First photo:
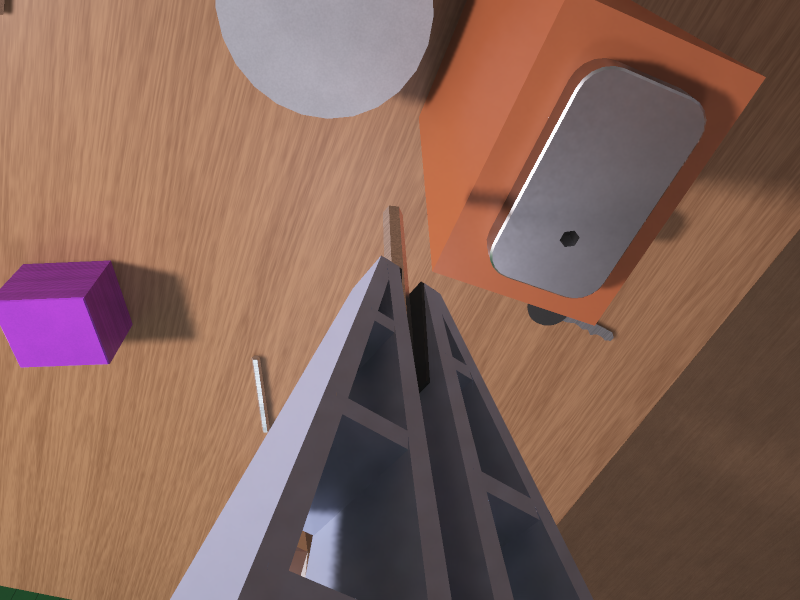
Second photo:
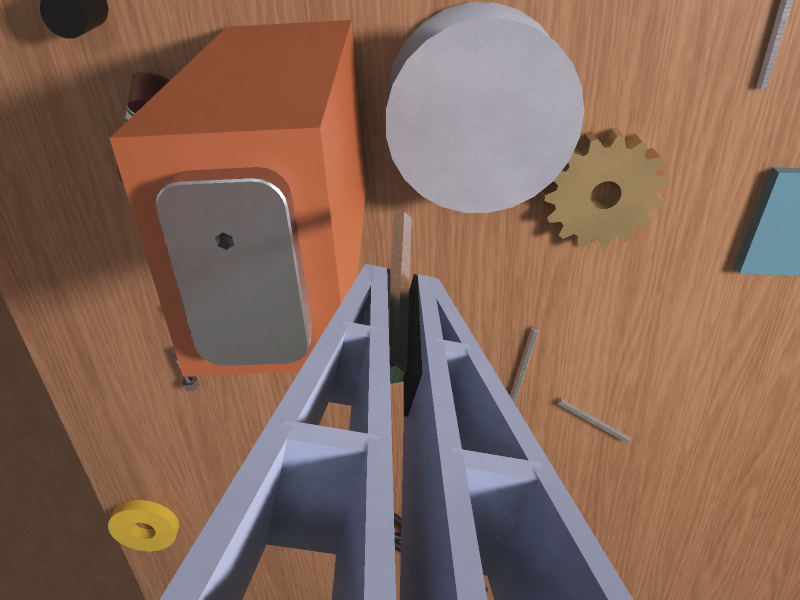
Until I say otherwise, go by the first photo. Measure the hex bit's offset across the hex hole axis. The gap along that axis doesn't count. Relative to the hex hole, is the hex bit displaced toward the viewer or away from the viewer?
Toward the viewer

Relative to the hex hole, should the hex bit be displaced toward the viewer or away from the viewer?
Away from the viewer

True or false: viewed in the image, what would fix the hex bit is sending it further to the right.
True

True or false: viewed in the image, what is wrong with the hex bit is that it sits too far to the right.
False

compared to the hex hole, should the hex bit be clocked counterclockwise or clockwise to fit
counterclockwise
